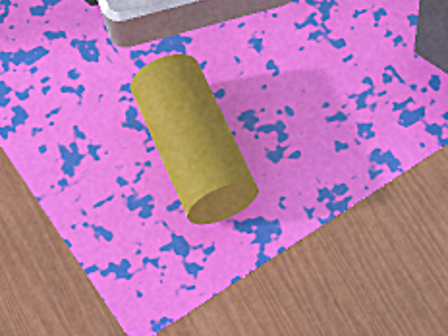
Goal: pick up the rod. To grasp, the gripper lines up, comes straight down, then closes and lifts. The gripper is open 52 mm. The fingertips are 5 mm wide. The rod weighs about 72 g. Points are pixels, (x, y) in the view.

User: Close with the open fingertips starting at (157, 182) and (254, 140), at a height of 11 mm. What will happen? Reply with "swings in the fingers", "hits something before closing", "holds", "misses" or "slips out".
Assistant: holds
